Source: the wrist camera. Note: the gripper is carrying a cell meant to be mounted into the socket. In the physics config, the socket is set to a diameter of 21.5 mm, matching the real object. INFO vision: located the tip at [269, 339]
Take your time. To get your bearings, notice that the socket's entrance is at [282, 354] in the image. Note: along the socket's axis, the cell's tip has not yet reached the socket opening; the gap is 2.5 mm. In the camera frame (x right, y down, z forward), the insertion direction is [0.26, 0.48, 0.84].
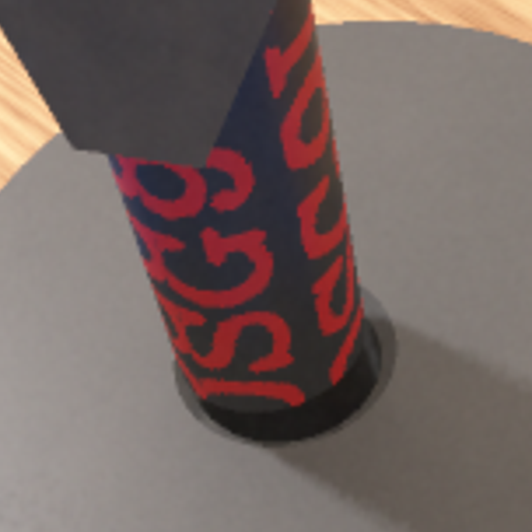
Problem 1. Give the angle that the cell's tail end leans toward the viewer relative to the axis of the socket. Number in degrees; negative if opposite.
-5

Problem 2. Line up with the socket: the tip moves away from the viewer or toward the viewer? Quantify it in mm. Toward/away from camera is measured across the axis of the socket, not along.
0.5 mm toward

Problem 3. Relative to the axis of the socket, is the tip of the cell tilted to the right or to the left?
Right
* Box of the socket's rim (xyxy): [188, 278, 380, 434]
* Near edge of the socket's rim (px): [297, 432]
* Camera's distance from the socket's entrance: 15.8 cm
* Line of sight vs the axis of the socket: 37 degrees
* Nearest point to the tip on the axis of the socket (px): [280, 341]
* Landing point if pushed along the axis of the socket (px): [272, 352]
